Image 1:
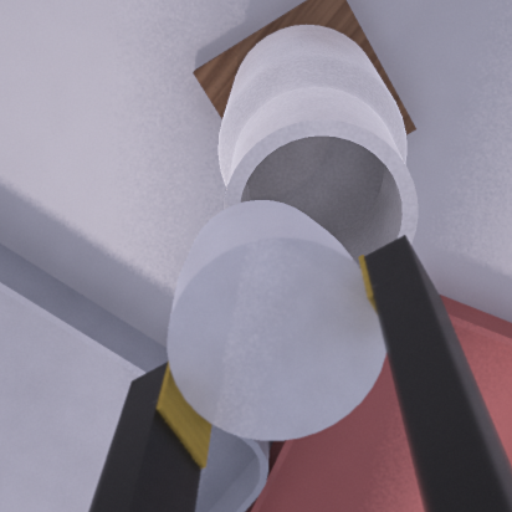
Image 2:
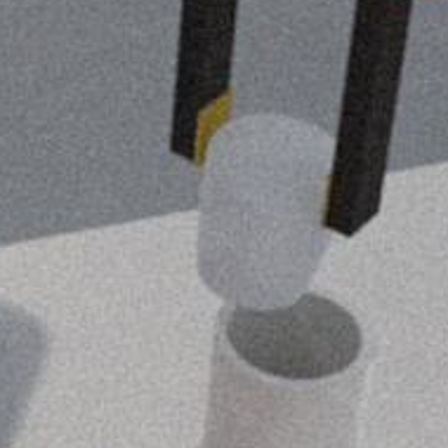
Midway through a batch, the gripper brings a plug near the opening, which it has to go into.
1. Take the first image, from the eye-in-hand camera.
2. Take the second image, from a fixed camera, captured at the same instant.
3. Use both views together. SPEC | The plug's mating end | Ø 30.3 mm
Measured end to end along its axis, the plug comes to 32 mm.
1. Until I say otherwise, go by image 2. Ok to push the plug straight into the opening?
No. Swing the plug's back end 5.6° left and 4.1° farther from the camera, pivoting on its leading end. Move the plug 11.0 mm right and 6.5 mm closer to the camera. Then guide it straight in.
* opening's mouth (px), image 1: (320, 216)
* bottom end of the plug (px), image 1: (260, 270)
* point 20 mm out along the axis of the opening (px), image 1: (325, 254)
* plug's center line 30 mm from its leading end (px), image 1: (277, 338)
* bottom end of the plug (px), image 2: (253, 268)
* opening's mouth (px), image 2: (294, 334)
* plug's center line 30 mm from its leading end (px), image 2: (278, 169)
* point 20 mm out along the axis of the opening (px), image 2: (303, 265)
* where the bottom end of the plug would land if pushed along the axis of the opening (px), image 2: (248, 309)
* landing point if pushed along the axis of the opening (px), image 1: (261, 246)
